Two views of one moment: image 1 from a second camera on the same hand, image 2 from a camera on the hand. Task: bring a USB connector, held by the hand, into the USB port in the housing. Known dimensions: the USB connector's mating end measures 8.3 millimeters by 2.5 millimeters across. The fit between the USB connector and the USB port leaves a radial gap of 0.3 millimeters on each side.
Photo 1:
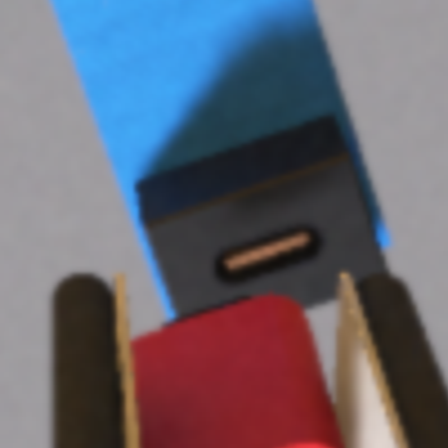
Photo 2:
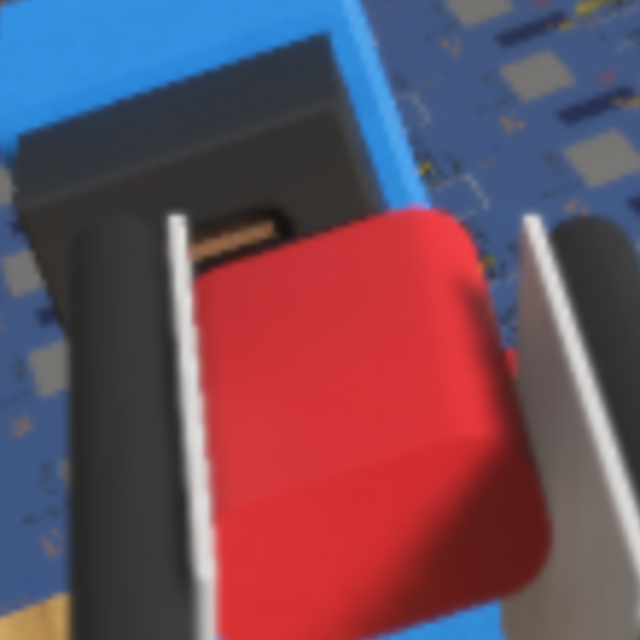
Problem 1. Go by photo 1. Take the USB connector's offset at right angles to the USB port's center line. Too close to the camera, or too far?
Too far.
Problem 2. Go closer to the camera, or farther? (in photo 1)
Closer.
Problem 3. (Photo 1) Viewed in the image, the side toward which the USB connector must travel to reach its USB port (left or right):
Right
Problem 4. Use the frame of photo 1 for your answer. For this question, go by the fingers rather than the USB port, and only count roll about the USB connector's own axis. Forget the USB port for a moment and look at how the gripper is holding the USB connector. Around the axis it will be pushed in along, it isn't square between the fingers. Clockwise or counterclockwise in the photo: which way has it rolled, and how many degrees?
counterclockwise, 20 degrees
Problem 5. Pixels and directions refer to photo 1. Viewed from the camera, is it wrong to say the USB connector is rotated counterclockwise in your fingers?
No
